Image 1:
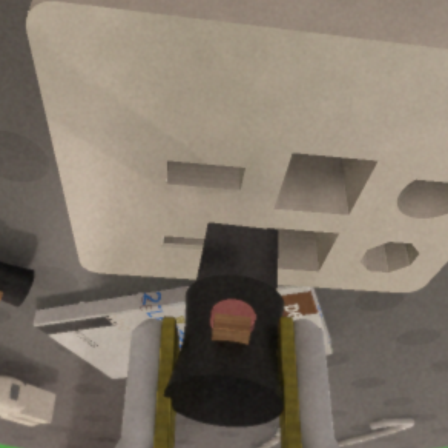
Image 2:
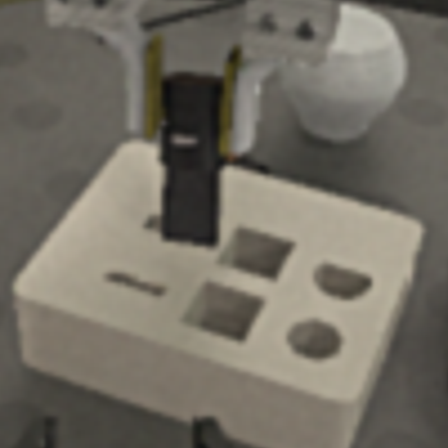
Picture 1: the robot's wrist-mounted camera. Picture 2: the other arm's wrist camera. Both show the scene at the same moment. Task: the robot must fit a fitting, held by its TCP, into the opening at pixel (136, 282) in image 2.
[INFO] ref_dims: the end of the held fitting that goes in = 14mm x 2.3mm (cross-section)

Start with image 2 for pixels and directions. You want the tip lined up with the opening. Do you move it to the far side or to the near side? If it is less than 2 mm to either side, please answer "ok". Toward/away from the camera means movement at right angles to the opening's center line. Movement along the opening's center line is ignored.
Near side
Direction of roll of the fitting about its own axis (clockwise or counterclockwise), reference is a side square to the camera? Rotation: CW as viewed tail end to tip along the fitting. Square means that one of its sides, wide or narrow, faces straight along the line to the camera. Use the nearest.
Clockwise
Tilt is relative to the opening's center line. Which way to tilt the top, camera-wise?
Toward the camera.
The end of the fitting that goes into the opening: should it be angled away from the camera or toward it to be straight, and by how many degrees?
Away from the camera, 19°
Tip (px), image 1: [242, 230]
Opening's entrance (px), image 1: [196, 243]
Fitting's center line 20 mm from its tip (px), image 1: [234, 300]
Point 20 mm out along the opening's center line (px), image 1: [193, 325]
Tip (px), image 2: [190, 243]
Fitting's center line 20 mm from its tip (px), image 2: [192, 164]
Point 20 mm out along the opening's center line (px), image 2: [135, 218]
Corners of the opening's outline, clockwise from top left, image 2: [111, 270], [166, 287], [161, 295], [106, 277]
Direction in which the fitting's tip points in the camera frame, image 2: [0.00, 0.88, 0.47]
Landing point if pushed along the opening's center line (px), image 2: [189, 258]
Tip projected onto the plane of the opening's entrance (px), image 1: [242, 209]
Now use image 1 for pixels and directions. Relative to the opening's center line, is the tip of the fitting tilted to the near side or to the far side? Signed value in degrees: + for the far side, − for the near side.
18
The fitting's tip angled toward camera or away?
away
